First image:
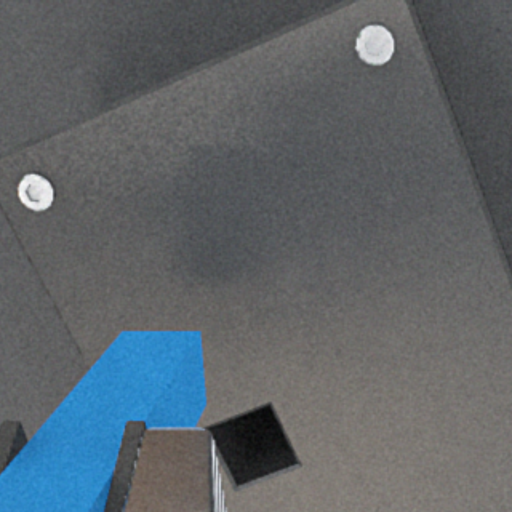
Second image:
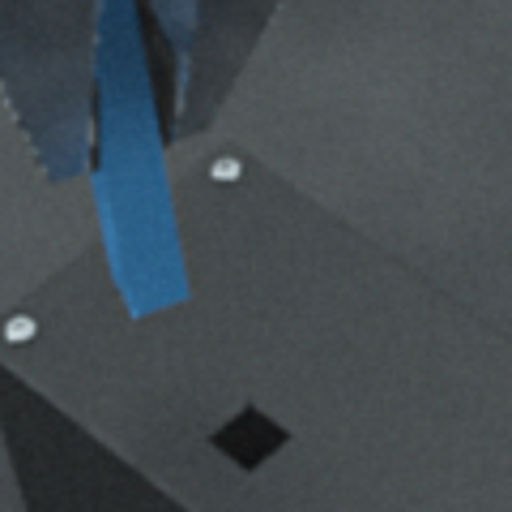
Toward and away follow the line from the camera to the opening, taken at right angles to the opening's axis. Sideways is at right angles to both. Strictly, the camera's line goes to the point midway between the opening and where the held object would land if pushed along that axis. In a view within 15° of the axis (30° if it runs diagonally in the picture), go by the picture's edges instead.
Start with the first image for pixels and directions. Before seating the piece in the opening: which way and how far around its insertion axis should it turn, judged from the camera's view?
counterclockwise 21.8°
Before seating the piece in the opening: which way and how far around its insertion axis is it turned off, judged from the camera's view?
clockwise 21.8°
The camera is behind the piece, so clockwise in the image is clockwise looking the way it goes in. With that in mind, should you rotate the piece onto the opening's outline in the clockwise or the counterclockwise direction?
Rotate it in the counterclockwise direction.
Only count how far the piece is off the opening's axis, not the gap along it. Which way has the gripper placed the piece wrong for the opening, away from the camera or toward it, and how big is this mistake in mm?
Toward the camera, 12.1 mm.
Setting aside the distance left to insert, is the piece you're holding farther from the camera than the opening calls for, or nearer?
Nearer
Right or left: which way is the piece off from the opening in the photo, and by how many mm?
Left, 13.3 mm
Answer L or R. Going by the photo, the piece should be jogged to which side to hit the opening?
R
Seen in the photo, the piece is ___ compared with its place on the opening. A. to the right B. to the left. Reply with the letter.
B
